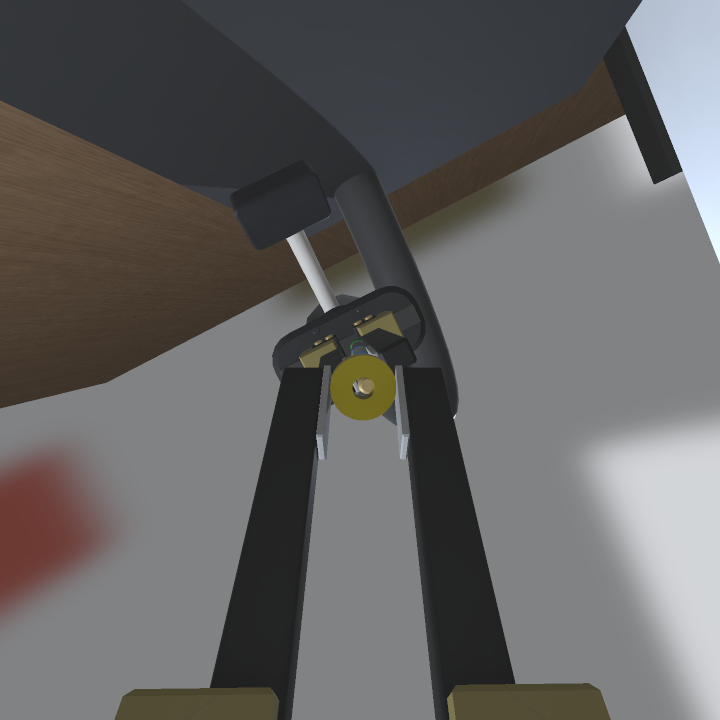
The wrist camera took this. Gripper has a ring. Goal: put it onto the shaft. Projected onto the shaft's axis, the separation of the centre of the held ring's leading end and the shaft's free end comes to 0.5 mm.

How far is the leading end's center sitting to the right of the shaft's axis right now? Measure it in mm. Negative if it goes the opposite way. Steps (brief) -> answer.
Leading end at (362, 385), shaft at (367, 385)
Gap along the axis ≈ 0.5 mm
Pushed straight on, it lands at (362, 384)
Its miss has a component of 5.2 px left
Scale that way ≈ 2.96 px/mm
Offset = 5.2 / 2.96 = 1.8 mm
Answer: -1.8
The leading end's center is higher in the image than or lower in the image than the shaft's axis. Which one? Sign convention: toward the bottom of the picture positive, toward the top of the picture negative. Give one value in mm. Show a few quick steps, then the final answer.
Leading end at (362, 385), shaft at (367, 385)
Gap along the axis ≈ 0.5 mm
Pushed straight on, it lands at (362, 384)
Its miss has a component of 0.6 px toward the top of the picture
Scale that way ≈ 2.9 px/mm
Offset = 0.6 / 2.9 = 0.2 mm
Answer: -0.2
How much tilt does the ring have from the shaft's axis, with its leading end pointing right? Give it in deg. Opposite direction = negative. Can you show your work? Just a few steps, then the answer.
Leading end at (362, 385)
10 mm back along its center line: (364, 392)
If it were straight, that would be at (363, 392)
The difference has a component of 0.9 px right
At about 3.22 px/mm, that's 0.9 / 3.22 = 0.3 mm
Its rear end leans asin(0.3 / 10) = 2° that way, so its leading end points left
Answer: -2
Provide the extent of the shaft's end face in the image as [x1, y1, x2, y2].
[361, 379, 374, 391]
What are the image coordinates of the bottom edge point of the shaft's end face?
(367, 391)
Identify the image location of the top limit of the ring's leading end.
(362, 353)
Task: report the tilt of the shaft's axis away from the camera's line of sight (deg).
13
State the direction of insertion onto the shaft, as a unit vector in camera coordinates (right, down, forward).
[-0.05, -0.15, 0.99]
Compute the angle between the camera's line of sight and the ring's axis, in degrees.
13
